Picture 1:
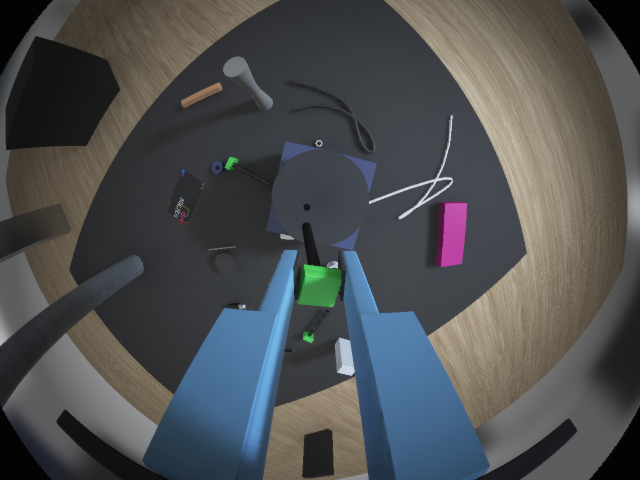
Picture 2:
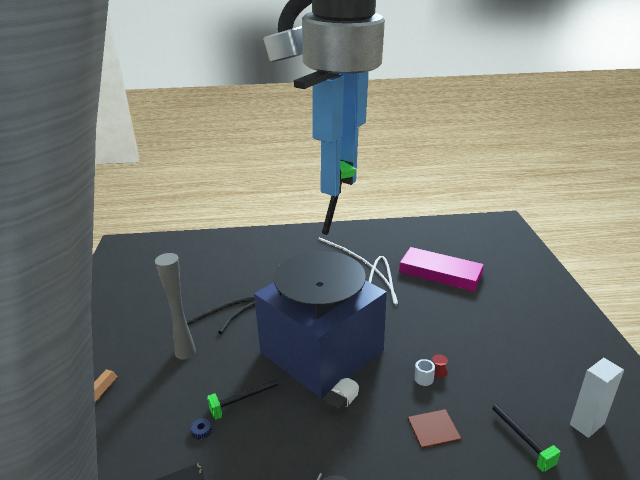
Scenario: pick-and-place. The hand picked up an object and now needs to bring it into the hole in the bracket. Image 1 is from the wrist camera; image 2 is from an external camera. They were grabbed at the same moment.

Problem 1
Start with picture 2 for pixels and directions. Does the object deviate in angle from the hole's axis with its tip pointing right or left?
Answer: Left
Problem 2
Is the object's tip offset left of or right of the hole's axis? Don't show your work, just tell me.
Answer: Right
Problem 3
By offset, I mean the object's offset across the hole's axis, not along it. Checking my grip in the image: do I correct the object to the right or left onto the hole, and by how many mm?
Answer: Left, 7.0 mm
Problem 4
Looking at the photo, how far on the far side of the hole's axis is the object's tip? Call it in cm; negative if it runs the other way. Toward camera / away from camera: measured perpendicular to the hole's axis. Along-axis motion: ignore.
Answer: 0.02
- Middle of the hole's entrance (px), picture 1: (306, 207)
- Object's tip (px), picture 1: (306, 226)
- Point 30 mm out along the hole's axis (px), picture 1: (304, 211)
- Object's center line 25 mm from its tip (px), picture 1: (309, 241)
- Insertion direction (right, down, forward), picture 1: [0.00, -0.28, 0.96]
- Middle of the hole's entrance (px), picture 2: (319, 284)
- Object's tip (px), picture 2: (325, 233)
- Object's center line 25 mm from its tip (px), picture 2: (330, 212)
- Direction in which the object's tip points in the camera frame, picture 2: [-0.23, 0.85, 0.48]
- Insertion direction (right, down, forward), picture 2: [0.02, 0.86, 0.51]
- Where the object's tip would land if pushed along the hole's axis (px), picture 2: (326, 284)
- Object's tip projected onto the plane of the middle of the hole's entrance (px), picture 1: (310, 212)
